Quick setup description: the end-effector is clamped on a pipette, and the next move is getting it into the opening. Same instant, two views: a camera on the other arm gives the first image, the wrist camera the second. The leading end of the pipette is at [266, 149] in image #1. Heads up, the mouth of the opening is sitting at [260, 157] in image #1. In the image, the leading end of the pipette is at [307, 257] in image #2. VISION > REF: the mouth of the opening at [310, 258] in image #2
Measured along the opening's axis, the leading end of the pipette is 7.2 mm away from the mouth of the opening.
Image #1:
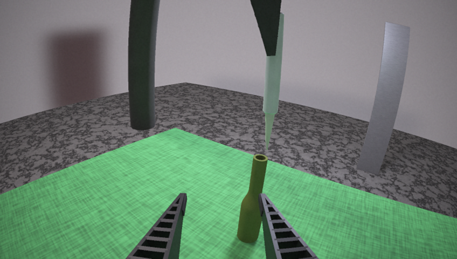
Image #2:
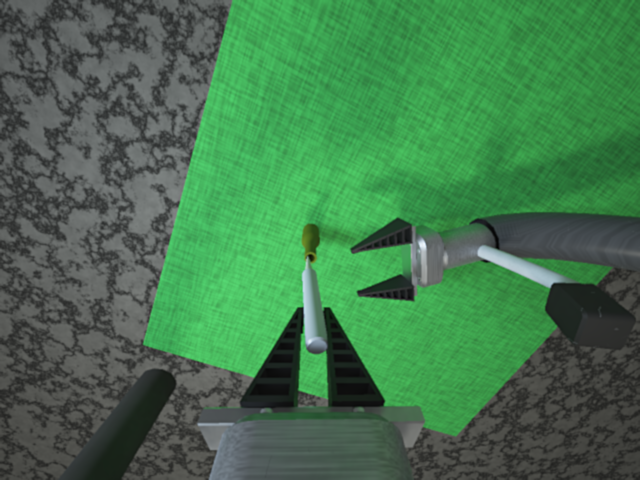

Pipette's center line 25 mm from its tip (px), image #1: [269, 122]
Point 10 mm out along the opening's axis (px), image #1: [262, 147]
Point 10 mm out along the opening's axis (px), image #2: [310, 262]
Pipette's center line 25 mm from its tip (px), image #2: [309, 269]
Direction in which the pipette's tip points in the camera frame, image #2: [-0.10, -0.36, 0.93]
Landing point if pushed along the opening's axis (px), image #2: [307, 254]
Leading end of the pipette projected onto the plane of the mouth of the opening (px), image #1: [265, 156]
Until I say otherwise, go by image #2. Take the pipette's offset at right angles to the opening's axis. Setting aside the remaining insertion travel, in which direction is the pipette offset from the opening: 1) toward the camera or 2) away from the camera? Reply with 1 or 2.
1
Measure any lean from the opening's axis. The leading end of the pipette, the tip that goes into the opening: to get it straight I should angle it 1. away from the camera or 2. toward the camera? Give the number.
1
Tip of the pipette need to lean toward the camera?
No
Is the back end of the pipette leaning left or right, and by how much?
Right, 3.6°
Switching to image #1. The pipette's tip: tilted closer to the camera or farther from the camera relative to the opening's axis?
Farther
